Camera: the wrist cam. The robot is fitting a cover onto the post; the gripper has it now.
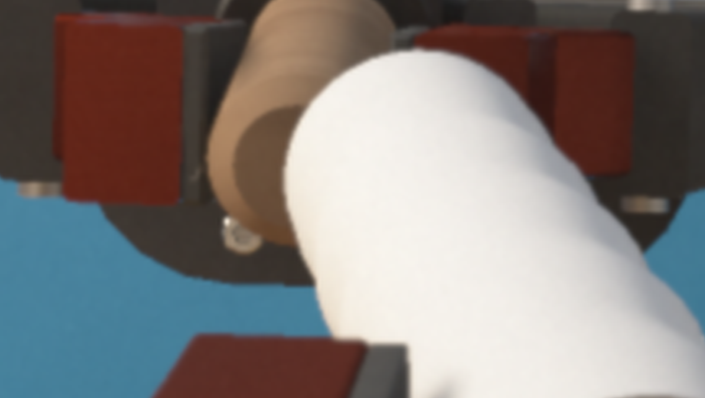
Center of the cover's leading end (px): (416, 176)
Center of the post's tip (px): (297, 167)
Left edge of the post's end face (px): (232, 169)
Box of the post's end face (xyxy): [233, 105, 361, 227]
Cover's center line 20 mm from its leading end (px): (457, 252)
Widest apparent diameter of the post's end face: 130 px
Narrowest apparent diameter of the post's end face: 122 px
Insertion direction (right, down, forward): [-0.14, -0.24, 0.96]
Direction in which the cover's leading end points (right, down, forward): [-0.29, -0.24, 0.93]
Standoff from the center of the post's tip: 0.43 cm
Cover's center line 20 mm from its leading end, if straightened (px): (411, 252)
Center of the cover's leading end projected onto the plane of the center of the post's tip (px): (417, 161)

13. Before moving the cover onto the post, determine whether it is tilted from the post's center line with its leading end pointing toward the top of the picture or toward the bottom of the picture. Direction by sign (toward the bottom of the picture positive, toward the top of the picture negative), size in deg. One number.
0

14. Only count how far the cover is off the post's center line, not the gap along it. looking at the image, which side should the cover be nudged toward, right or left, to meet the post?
left

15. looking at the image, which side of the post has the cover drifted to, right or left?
right

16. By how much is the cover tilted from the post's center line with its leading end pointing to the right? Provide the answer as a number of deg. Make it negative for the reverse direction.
-9

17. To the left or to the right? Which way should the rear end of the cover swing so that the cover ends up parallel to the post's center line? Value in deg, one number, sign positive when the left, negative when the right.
9
